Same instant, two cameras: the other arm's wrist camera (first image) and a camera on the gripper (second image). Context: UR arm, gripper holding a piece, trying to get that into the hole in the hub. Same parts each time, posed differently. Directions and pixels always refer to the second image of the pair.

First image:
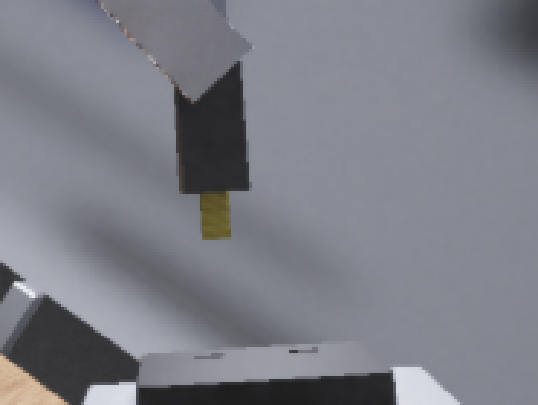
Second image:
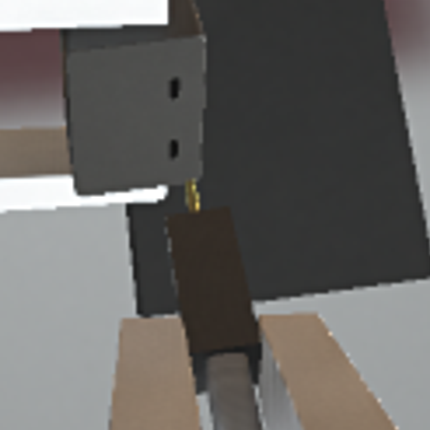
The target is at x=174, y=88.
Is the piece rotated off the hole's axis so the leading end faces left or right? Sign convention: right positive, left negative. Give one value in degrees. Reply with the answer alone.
2

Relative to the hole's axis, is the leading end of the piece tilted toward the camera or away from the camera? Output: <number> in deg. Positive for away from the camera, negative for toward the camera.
0
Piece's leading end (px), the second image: x=190, y=189
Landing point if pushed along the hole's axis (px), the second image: x=167, y=99

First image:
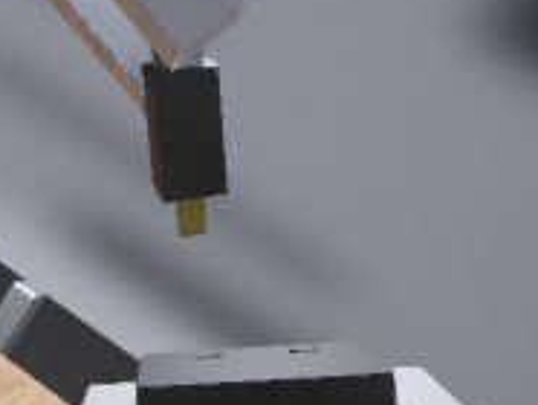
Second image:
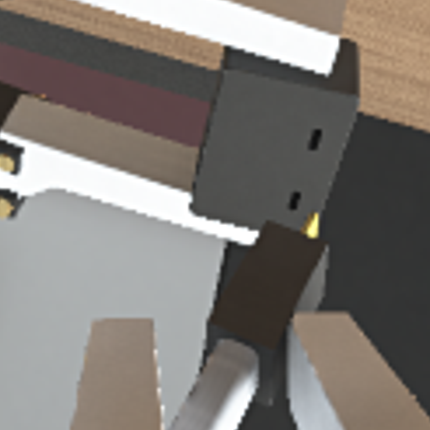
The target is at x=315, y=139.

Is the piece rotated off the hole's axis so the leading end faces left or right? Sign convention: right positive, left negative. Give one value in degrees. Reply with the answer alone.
18

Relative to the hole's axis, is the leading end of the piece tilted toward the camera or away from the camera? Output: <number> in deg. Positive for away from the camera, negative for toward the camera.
6
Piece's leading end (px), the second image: x=313, y=223
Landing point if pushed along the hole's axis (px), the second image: x=316, y=134

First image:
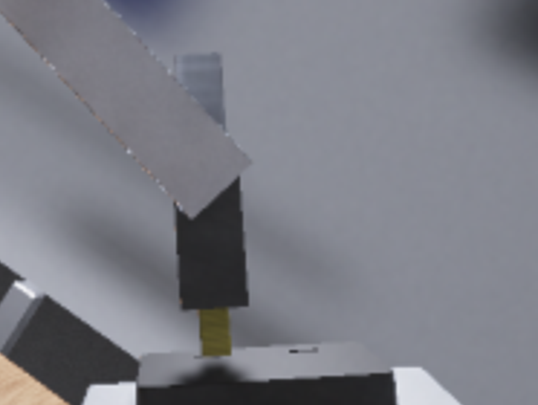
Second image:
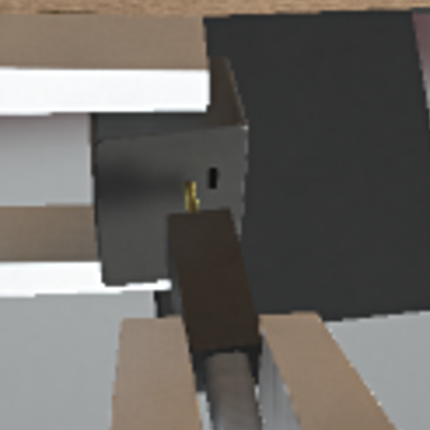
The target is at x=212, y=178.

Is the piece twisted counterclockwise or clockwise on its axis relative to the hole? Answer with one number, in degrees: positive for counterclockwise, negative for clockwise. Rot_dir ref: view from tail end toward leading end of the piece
0

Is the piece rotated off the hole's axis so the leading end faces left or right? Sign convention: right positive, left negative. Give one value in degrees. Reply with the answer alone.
0

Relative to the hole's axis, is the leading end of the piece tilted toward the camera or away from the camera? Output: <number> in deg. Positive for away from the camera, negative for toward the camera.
0
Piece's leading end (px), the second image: x=188, y=190
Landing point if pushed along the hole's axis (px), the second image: x=187, y=185

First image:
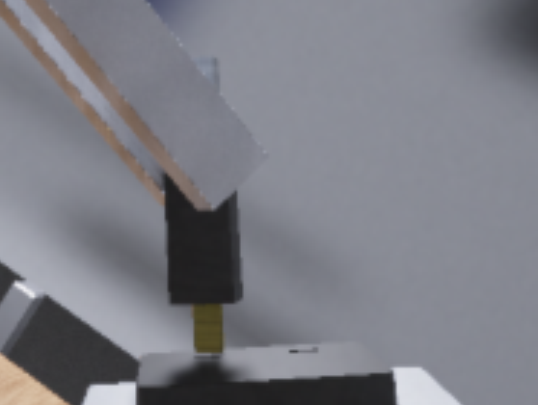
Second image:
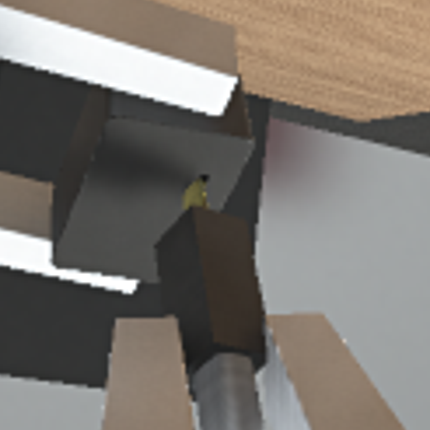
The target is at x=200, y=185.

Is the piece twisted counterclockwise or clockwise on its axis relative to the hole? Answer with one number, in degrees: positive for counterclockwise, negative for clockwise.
-13

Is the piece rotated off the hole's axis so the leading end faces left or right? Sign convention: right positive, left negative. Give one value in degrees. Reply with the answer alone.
-2

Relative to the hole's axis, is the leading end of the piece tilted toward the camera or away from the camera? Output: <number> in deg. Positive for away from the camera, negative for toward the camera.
-2
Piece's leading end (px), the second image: x=192, y=188
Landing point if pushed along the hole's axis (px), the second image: x=192, y=184

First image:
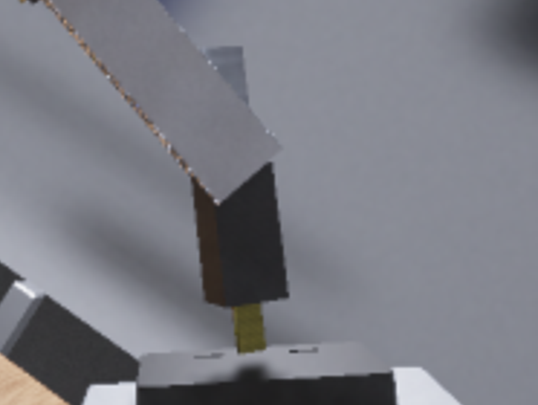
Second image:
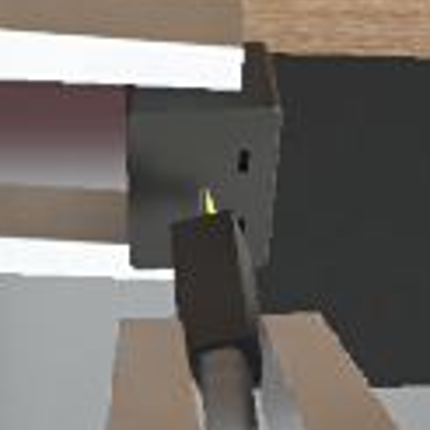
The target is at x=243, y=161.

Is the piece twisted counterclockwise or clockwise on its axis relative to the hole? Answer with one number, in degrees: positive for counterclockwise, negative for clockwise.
18

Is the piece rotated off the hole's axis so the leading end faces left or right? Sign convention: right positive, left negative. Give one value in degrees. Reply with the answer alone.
0

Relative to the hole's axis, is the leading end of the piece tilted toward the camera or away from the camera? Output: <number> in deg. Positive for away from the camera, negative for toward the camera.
3
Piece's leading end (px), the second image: x=206, y=199
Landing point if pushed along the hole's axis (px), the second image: x=205, y=191

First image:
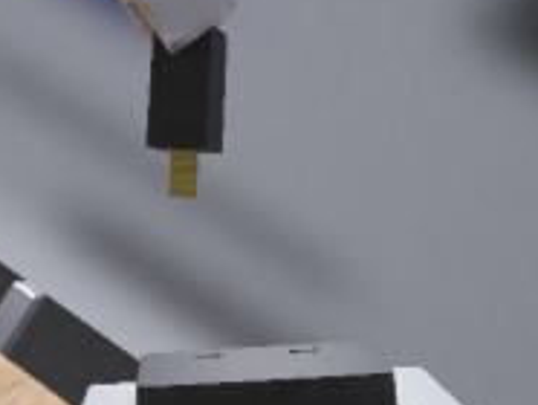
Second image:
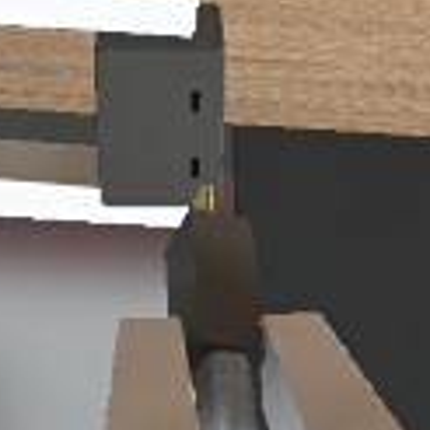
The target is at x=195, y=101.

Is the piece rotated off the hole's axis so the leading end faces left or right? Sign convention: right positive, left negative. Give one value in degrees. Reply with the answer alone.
-3

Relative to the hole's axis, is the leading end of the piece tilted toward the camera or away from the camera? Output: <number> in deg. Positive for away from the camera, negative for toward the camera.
-7
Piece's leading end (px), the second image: x=202, y=192
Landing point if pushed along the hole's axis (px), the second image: x=197, y=89
